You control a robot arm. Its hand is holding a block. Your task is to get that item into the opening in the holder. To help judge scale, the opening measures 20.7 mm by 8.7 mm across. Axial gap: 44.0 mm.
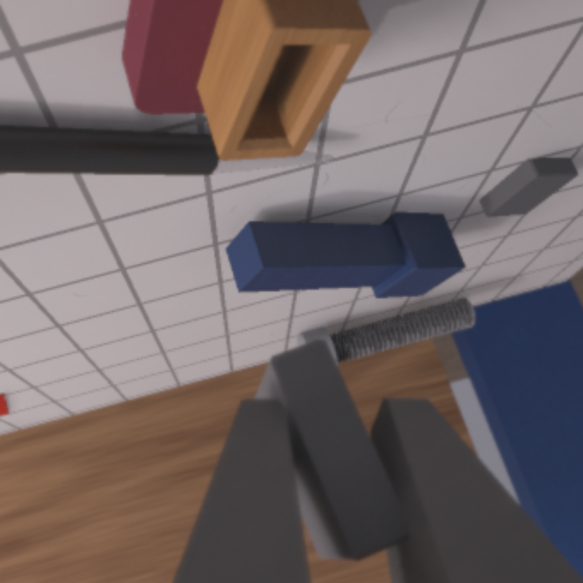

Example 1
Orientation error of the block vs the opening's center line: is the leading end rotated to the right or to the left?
Left
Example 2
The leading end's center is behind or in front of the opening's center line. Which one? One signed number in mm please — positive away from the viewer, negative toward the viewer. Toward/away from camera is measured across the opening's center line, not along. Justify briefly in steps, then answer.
Leading end at (284, 369), opening at (288, 102)
Gap along the axis ≈ 44.0 mm
Pushed straight in, it lands at (200, 99)
Its miss has a component of 36.0 px toward the viewer
Scale that way ≈ 4.12 px/mm
Offset = 36.0 / 4.12 = 8.7 mm
Final answer: -8.7
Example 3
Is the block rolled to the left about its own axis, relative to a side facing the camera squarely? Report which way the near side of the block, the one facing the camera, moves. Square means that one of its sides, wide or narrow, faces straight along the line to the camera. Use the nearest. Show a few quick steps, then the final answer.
Across its leading end, its midline runs from (263, 376) to (304, 361)
Square to the camera, that would run from (263, 378) to (305, 360)
So it's rolled about 14° to the right
Final answer: No
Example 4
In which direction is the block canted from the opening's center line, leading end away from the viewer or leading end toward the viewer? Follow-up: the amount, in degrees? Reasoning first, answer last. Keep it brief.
If it were straight, the block would be seen about 76° from end-on
It's seen about 78° from end-on
Its back end leans 78 - 76 = 2° away from the viewer, so its leading end points toward the viewer
Final answer: Toward, 2°
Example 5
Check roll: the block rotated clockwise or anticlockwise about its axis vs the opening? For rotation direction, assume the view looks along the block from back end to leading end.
Anticlockwise
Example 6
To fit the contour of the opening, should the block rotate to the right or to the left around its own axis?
Right
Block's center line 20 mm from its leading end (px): (347, 516)
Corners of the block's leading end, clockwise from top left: (271, 355), (318, 339), (294, 379), (256, 393)
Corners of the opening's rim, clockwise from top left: (287, 51), (339, 51), (289, 143), (244, 145)
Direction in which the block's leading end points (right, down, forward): [-0.36, -0.89, 0.27]
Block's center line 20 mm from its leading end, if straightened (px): (331, 522)
